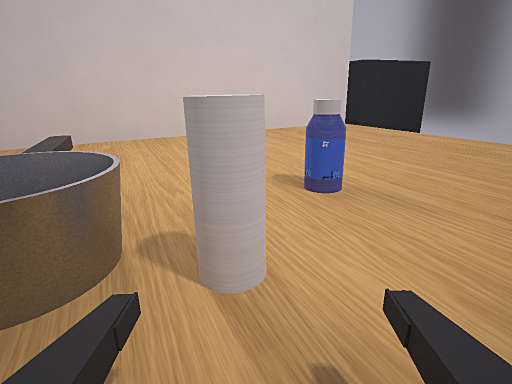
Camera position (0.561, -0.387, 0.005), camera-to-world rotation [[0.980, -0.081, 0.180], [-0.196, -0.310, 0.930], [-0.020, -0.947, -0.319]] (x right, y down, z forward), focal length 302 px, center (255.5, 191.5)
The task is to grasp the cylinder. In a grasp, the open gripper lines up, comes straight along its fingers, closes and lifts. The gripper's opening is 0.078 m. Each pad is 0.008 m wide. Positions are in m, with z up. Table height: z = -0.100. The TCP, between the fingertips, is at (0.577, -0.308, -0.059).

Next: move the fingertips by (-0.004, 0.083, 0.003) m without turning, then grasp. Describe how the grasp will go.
It's held firmly, and lifts cleanly.

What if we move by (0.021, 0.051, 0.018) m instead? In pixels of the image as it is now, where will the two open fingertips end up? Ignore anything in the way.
(198, 193) and (364, 190)

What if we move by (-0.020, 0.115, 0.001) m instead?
(135, 192) and (253, 190)

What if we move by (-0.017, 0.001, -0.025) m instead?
(99, 369) and (329, 367)

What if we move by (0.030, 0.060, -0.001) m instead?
(219, 221) and (368, 218)

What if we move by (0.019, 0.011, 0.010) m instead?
(196, 250) and (416, 247)

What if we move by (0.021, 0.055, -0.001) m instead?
(201, 226) and (356, 224)

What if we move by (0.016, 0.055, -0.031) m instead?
(195, 279) and (342, 277)

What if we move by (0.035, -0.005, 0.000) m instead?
(248, 297) and (490, 294)
